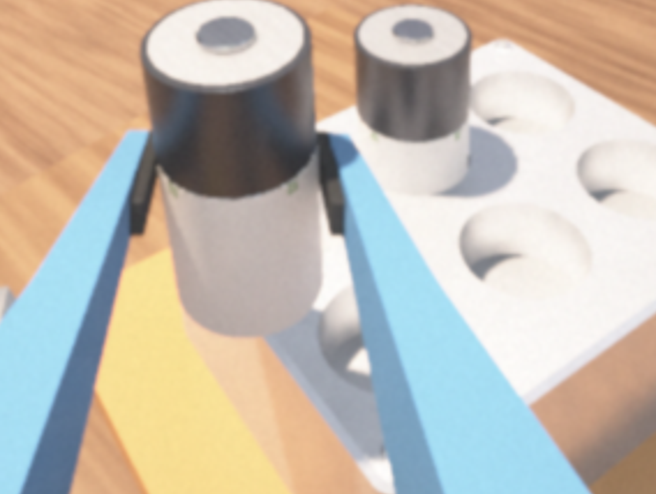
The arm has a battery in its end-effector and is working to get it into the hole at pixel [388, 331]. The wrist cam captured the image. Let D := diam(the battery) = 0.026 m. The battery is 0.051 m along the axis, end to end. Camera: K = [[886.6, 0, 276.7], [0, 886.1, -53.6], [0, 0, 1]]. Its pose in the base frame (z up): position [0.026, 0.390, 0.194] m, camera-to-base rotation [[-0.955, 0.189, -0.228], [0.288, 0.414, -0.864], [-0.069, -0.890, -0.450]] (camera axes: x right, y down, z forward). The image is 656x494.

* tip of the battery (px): x=250, y=277
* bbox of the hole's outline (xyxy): [317, 276, 460, 395]
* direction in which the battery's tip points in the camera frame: [0.06, 0.89, 0.45]
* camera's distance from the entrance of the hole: 18.4 cm
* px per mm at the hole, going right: 5.3
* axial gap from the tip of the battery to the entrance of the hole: 20 mm
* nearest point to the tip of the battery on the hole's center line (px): x=386, y=254
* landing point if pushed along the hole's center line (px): x=259, y=355
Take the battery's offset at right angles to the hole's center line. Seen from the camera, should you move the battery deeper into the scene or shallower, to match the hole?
Deeper
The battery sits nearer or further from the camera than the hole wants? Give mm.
Nearer, 4 mm.
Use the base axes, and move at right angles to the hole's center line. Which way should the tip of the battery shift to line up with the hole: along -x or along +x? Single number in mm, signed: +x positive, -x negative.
-24
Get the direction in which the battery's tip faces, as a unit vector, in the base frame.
[0.01, -0.01, -1.00]
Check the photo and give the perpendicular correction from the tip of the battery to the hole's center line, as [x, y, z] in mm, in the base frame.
[-24.4, 3.4, 0.0]
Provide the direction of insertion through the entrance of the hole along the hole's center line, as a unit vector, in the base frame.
[0.00, 0.00, -1.00]
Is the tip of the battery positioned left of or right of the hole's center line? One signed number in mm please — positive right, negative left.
-24
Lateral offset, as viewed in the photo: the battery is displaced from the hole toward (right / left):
Left
